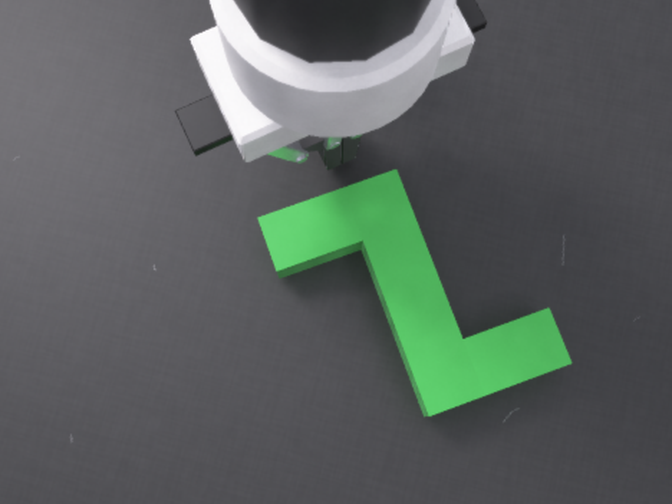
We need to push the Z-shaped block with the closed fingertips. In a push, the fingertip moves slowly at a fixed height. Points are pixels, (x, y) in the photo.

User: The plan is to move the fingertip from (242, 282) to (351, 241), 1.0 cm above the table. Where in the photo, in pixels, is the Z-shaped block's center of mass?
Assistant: (410, 292)

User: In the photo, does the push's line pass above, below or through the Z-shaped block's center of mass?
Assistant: Above it

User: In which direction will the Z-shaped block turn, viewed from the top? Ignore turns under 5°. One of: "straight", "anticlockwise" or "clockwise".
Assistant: clockwise
